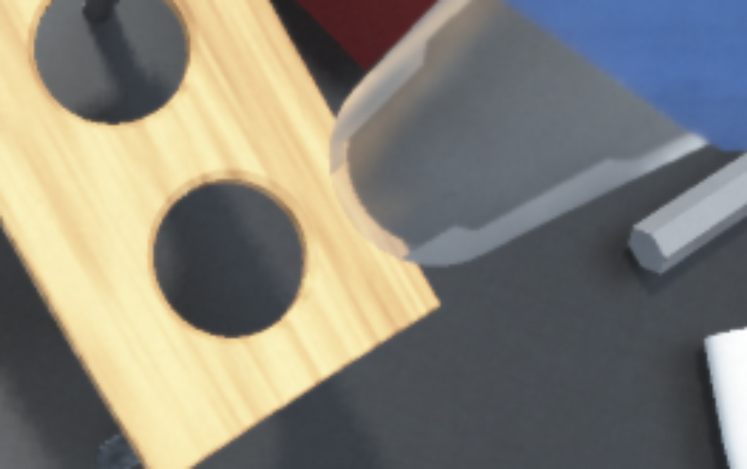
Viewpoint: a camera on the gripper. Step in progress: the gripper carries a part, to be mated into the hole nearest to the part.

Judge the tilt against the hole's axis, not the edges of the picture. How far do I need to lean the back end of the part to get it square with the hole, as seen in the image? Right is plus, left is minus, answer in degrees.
5°
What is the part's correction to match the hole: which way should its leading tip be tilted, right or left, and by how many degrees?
Left, 5 degrees
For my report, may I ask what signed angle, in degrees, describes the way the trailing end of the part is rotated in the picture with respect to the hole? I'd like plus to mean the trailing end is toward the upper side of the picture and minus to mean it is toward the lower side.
-3°
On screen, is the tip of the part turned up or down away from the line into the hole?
up
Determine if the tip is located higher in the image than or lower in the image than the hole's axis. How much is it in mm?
3.0 mm lower
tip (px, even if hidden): (430, 162)
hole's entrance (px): (233, 255)
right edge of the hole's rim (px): (310, 262)
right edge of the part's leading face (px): (520, 172)
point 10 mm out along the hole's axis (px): (255, 238)
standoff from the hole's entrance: 57.2 mm
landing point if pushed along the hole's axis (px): (258, 281)
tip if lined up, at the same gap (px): (398, 126)
